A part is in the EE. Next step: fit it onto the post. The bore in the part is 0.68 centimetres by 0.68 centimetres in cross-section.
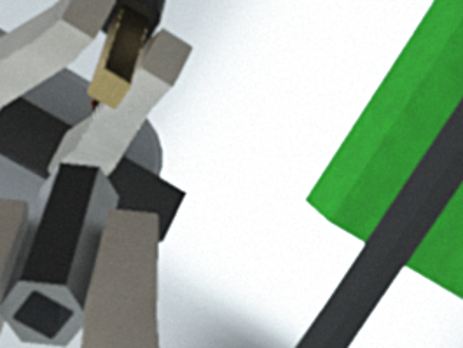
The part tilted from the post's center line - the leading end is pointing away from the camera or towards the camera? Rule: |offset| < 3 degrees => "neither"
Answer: neither

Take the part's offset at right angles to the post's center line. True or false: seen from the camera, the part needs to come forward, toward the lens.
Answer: True

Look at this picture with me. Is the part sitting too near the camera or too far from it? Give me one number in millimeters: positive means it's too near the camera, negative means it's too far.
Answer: -2.9 mm
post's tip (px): (109, 89)
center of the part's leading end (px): (79, 192)
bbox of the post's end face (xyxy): [86, 67, 132, 110]
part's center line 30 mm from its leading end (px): (44, 308)
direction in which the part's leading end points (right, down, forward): [0.09, -0.61, 0.79]

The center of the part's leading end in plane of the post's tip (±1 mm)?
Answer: no
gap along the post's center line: 30.9 mm
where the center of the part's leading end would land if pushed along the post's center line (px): (106, 102)
